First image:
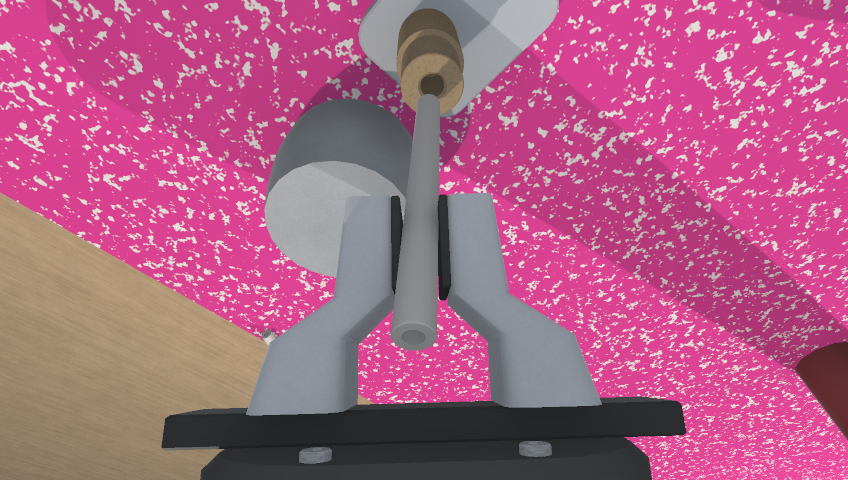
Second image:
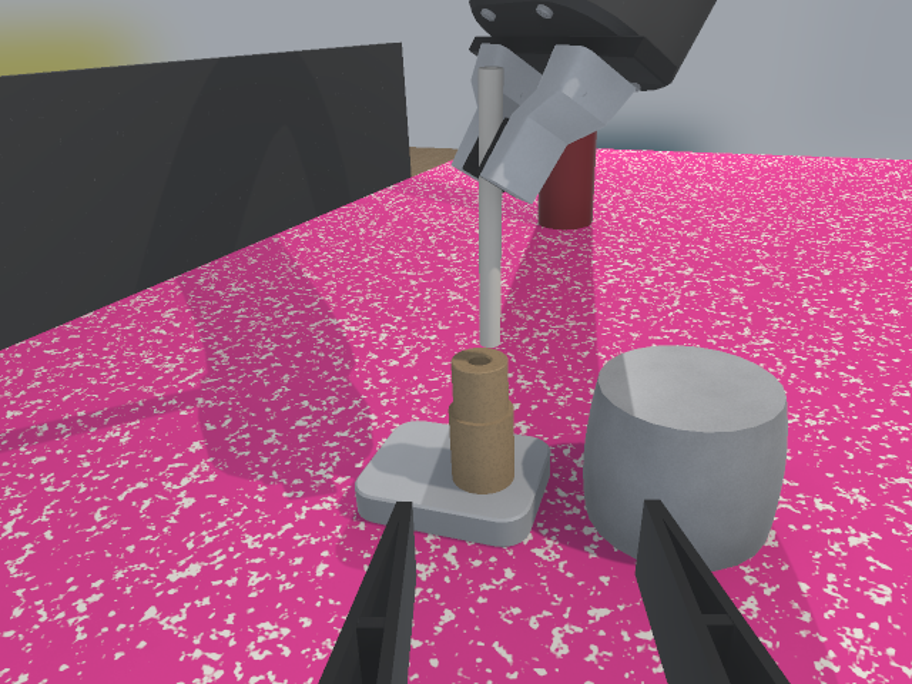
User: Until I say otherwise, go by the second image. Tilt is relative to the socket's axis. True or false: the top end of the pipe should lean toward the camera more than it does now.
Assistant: False
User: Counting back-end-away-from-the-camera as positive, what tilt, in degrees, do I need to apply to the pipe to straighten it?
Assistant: 3 degrees
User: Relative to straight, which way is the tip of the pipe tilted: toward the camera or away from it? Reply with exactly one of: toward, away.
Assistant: away
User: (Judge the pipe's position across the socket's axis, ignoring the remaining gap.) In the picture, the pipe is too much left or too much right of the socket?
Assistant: Too much right
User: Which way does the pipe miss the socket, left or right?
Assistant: right
